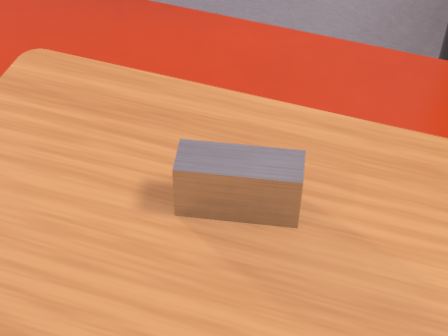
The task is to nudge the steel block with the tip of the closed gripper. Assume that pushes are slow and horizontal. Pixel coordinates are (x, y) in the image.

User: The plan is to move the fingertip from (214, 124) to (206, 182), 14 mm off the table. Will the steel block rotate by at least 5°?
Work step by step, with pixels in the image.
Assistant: In the image, it goes mostly down.
The center of mass is at (239, 183). Projected to the push's height, it's at (238, 189).
The push's line passes left of the center of mass.
Pushing down, left of the center of mass, turns it counterclockwise.
Answer: Yes.
